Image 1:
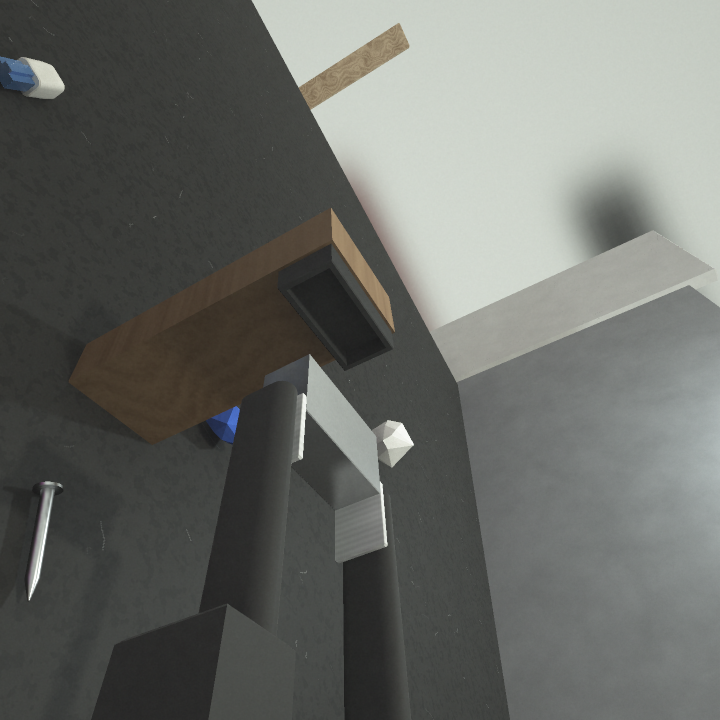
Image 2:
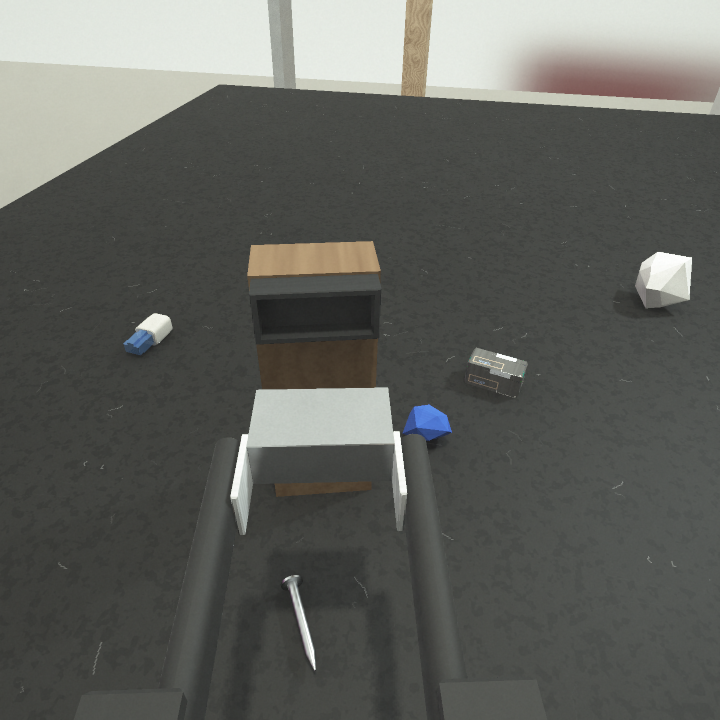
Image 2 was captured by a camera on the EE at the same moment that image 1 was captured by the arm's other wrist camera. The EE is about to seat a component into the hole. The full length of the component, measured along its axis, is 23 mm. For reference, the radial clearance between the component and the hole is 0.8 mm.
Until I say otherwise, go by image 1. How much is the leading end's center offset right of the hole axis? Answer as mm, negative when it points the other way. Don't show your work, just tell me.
-6
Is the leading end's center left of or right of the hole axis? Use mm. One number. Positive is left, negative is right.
6
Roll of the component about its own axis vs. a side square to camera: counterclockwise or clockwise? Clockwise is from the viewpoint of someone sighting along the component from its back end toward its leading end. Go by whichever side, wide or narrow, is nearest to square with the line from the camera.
Counterclockwise
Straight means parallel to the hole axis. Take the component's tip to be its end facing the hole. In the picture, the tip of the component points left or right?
right
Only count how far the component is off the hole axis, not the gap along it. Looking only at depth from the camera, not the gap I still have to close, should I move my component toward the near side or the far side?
Toward the near side.
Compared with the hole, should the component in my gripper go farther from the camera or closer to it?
It should go closer to the camera.
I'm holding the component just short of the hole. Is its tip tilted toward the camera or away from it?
Away from the camera.
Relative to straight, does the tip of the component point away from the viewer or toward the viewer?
away
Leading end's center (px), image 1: (323, 407)
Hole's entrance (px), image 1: (338, 320)
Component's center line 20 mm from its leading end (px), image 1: (322, 455)
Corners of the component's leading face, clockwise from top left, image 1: (265, 375), (309, 353), (376, 435), (335, 453)
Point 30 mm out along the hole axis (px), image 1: (341, 378)
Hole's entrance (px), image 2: (317, 317)
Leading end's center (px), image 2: (323, 407)
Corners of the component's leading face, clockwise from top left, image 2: (256, 389), (388, 386), (386, 423), (261, 426)
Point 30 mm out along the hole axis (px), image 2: (320, 371)
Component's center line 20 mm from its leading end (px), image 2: (322, 455)
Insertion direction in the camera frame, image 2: [-0.10, -0.62, 0.78]
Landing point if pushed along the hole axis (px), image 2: (318, 333)
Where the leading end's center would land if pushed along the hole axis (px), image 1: (322, 329)
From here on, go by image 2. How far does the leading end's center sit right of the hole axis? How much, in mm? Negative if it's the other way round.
0
